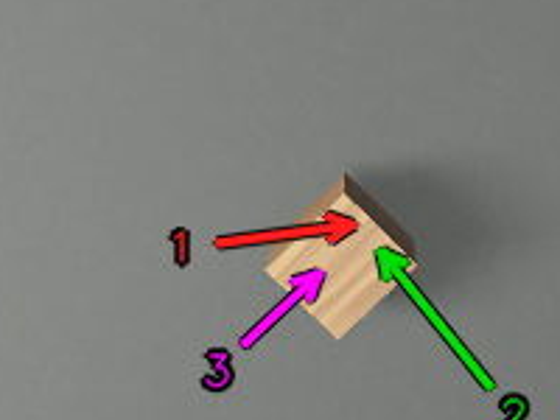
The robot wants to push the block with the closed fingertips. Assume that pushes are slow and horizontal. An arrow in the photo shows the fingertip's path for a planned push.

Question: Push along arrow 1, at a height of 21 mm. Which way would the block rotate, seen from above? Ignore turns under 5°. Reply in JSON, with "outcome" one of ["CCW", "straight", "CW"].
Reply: {"outcome": "CW"}
